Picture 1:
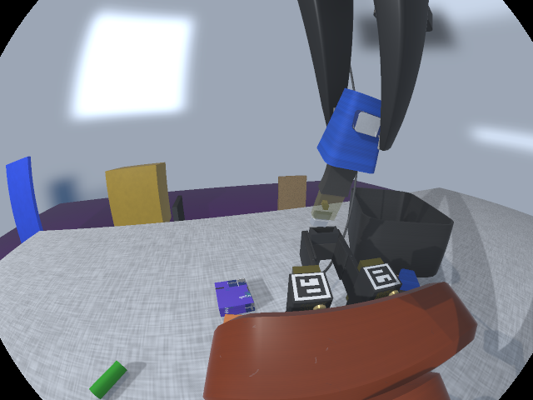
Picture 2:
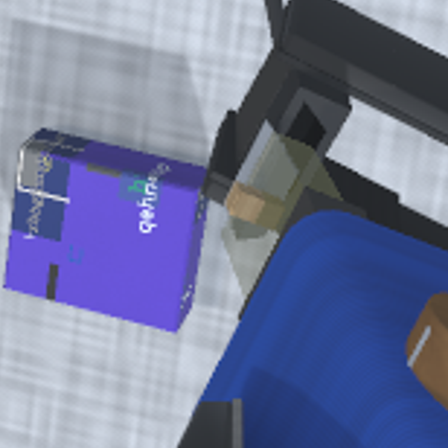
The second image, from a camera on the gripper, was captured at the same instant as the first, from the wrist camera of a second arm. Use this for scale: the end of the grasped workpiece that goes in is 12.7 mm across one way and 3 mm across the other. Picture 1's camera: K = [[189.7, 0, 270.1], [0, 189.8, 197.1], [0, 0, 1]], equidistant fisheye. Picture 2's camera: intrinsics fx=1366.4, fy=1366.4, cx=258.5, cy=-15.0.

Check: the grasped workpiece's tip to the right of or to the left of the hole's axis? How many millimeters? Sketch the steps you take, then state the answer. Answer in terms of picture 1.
Tip at (318, 224), hole at (324, 230)
Gap along the axis ≈ 1.2 mm
Pushed straight in, it lands at (318, 226)
Its miss has a component of 6.3 px to the left
Scale that way ≈ 1.52 px/mm
Offset = 6.3 / 1.52 = 4.1 mm
Answer: Left, 4.1 mm
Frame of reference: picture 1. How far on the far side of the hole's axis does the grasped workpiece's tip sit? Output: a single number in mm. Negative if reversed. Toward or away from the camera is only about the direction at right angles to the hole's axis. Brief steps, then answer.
Picture 1: tip at (318, 224), hole at (324, 230)
Picture 2: tip at (254, 165), hole at (292, 155)
Let g be the gap along the axis, d the offset away from picture 1's camera, and s the offset to the right in picture 1
s ≈ -4.1 mm
In picture 1 it looks 2.7 mm out along the axis: 0.78 g + 0.62 d + 0.01 s = 2.7
In picture 2 it looks 0.8 mm out along the axis: 0.47 g - 0.69 d - 0.54 s = 0.8
Solving: g = 1.2 mm, d = 2.9 mm
Answer: 2.9
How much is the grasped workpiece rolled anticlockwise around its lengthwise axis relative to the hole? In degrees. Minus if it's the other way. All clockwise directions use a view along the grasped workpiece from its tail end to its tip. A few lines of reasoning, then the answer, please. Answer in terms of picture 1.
Across its tip, its midline runs from (310, 224) to (327, 225)
Matched to the hole, that would run from (310, 224) to (327, 225)
So it's rolled about 0°
Answer: 0
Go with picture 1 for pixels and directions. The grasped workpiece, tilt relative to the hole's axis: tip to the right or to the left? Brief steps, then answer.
Tip at (318, 224)
50 mm back along its center line: (346, 155)
If it were straight, that would be at (329, 149)
The difference has a component of 17.4 px to the right
At about 1.89 px/mm, that's 17.4 / 1.89 = 9.2 mm
Its tail end leans asin(9.2 / 50) = 11° that way, so its tip points to the left
Answer: Left
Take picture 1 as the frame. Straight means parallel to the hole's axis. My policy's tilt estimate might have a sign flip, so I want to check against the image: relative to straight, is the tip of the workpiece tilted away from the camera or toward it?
The tip is tilted away from the camera.
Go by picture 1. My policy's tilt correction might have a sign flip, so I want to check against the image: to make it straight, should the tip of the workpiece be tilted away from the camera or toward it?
The tip should be tilted toward the camera.
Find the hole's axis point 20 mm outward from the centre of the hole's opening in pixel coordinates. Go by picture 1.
(329, 203)
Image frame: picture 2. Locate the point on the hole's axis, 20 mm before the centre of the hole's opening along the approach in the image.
(299, 238)
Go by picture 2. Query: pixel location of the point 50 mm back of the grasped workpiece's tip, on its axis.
(355, 378)
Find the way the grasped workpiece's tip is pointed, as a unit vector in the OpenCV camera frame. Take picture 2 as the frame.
[-0.19, -0.28, 0.94]
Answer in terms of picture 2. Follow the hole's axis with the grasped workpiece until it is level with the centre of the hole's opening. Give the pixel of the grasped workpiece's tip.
(254, 160)
